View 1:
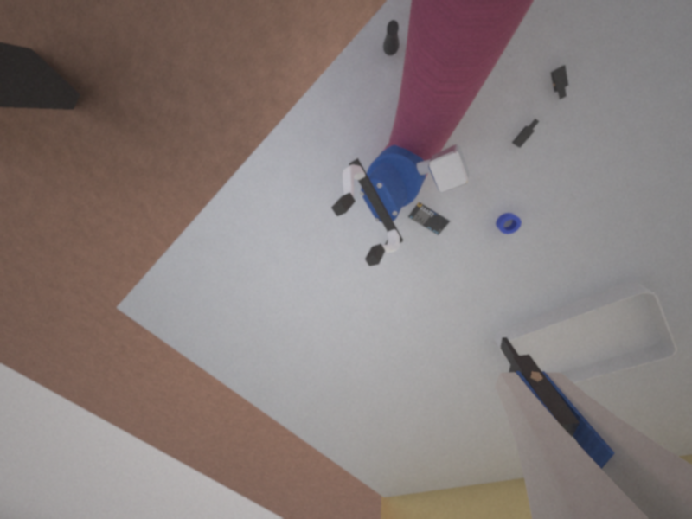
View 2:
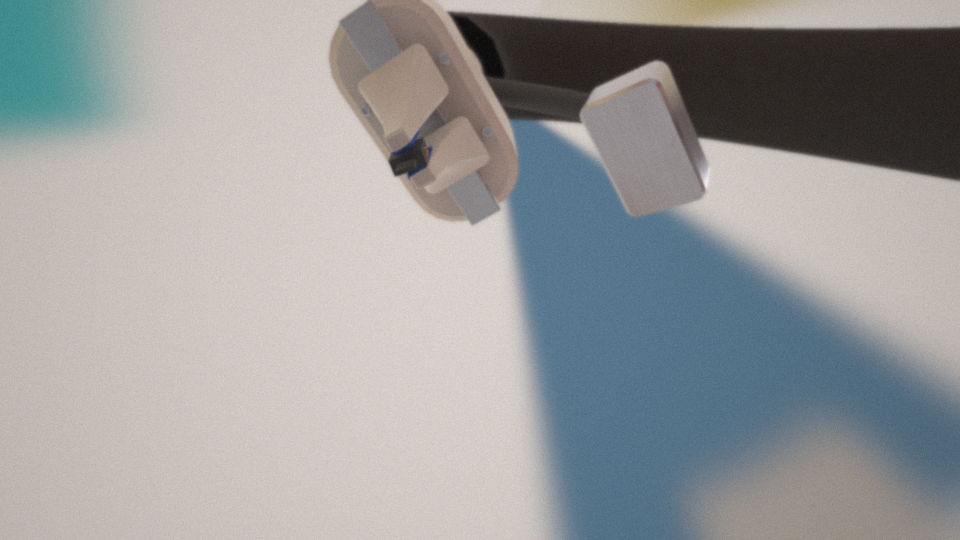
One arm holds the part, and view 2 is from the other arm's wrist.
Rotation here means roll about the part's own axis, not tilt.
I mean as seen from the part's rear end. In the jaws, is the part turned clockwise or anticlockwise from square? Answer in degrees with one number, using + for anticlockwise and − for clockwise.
11
